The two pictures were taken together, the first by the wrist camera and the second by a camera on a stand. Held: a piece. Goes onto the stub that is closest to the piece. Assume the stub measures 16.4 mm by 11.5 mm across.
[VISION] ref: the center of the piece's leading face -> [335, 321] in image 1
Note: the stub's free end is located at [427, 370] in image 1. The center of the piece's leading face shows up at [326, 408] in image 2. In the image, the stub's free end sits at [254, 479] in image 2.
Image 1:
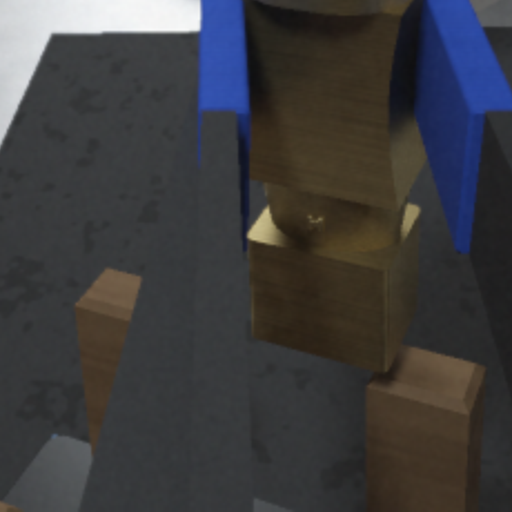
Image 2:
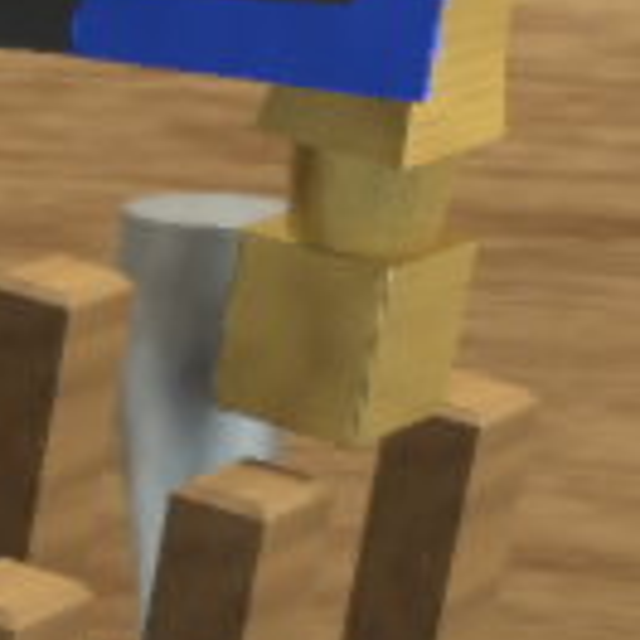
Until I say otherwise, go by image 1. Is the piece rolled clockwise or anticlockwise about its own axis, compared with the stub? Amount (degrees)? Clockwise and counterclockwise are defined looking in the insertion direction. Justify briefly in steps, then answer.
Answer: Across its leading end, its midline runs from [270, 304] to [403, 339]
Matched to the stub, that would run from [270, 305] to [403, 339]
So it's rolled about 0°
Final answer: 0°
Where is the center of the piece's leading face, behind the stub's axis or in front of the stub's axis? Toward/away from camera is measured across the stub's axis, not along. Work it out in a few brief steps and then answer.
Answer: Image 1: leading end at [335, 321], stub at [427, 370]
Image 2: leading end at [326, 408], stub at [254, 479]
Let g be the gap along the axis, d the offset away from image 1's camera, and s the offset to the right in image 1
s ≈ -14.7 mm
In image 1 it looks 6.2 mm out along the axis: 0.75 g + 0.66 d + 0.03 s = 6.2
In image 2 it looks 6.2 mm across the axis (right is positive): 0.99 d - 0.12 s = 6.2
Solving: g = 4.9 mm, d = 4.5 mm
Final answer: behind
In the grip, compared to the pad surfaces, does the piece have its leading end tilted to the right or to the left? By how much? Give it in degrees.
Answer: 3° right
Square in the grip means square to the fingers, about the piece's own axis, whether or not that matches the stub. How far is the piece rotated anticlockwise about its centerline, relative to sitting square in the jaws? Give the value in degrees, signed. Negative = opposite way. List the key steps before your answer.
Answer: Across its leading end, its midline runs from [270, 304] to [403, 339]
Square in the fingers, that would run from [265, 324] to [405, 319]
So it's rolled about 25° clockwise
Final answer: -25
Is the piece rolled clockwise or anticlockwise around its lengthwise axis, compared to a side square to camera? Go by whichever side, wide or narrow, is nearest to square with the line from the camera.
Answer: clockwise
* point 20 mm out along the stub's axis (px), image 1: [430, 267]
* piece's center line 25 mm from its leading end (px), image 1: [334, 192]
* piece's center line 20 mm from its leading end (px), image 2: [361, 227]
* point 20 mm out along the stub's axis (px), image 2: [288, 296]
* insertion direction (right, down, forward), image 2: [-0.12, 0.90, 0.42]
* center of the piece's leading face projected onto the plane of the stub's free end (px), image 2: [318, 452]
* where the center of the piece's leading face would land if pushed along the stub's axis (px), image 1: [335, 345]
